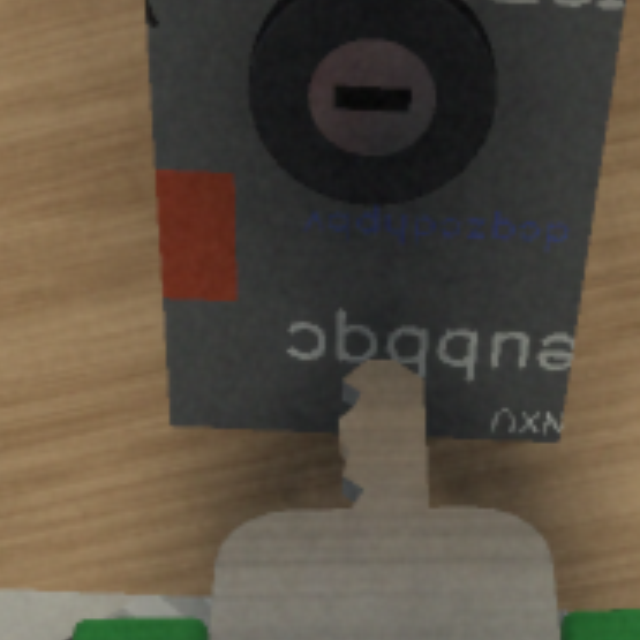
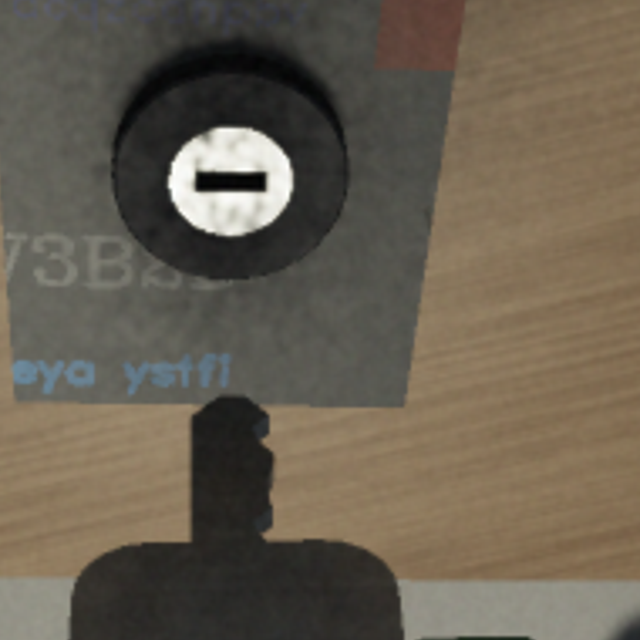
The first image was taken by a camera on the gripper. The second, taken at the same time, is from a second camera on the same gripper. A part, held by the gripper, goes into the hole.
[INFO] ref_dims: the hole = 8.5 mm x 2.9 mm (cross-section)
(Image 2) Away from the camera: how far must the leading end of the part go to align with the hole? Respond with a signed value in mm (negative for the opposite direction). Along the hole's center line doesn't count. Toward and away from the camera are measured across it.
+3.1
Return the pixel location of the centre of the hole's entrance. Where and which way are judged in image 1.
(372, 98)
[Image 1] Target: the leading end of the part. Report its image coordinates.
(380, 369)
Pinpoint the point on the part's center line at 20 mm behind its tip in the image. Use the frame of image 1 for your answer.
(382, 515)
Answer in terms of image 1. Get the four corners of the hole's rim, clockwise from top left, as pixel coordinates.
(333, 84), (411, 88), (410, 112), (333, 108)
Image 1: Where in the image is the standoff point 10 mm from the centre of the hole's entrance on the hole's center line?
(370, 147)
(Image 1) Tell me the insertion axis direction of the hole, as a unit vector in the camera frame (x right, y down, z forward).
[0.00, -0.74, 0.67]
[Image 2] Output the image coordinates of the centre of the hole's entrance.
(231, 182)
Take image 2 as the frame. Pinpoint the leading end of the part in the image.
(232, 405)
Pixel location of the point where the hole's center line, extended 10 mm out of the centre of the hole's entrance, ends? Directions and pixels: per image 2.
(234, 232)
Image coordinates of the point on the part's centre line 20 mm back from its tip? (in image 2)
(234, 547)
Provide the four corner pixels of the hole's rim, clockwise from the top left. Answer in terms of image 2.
(194, 170), (268, 172), (267, 194), (193, 192)
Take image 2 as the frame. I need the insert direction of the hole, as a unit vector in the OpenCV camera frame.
[-0.05, -0.76, 0.65]
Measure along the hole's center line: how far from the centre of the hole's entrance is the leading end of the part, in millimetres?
43.7 mm
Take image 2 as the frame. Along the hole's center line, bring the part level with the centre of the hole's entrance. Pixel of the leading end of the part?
(218, 158)
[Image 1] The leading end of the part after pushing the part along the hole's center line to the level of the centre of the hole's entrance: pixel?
(385, 124)
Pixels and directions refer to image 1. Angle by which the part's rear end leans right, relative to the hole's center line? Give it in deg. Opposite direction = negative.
+1.4
